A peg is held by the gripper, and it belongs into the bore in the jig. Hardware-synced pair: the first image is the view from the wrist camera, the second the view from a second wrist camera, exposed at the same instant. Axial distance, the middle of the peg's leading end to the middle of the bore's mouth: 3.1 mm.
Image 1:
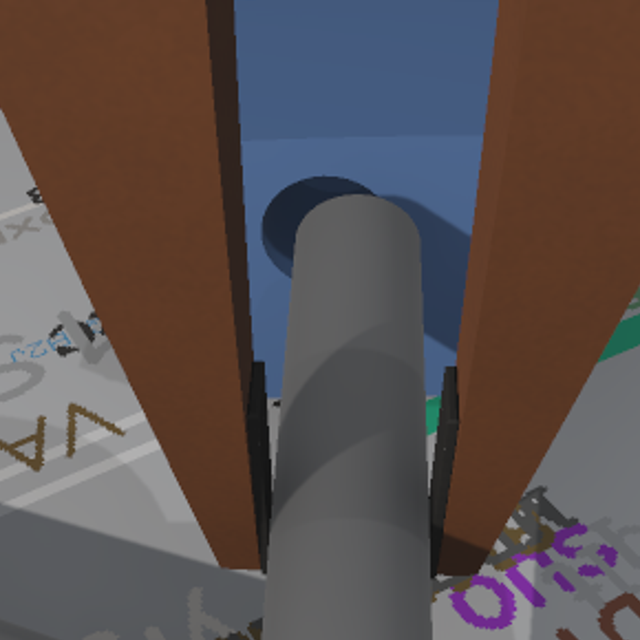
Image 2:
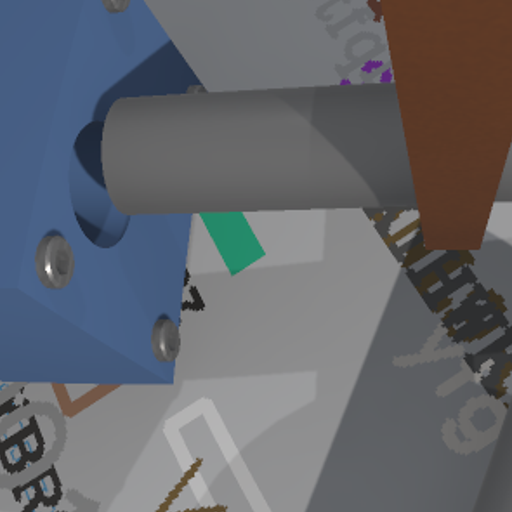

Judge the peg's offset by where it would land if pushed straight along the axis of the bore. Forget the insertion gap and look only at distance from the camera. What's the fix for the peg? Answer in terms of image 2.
Move it toward the camera.
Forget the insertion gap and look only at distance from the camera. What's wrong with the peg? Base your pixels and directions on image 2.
Too far from the camera.
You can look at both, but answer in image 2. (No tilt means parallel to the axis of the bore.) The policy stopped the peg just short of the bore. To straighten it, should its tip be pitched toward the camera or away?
Its tip should be pitched away from the camera.
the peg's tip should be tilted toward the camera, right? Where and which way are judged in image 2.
no
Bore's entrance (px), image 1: x=327, y=233
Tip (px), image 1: x=357, y=245
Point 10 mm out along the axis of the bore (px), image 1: x=323, y=275
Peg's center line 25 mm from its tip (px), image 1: x=353, y=379
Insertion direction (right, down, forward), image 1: [0.02, -0.72, 0.69]
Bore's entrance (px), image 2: x=102, y=184
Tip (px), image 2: x=126, y=156
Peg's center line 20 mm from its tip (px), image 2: x=262, y=150
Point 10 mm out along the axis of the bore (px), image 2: x=165, y=179
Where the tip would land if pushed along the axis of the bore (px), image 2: x=107, y=158
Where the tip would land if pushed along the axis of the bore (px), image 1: x=358, y=232
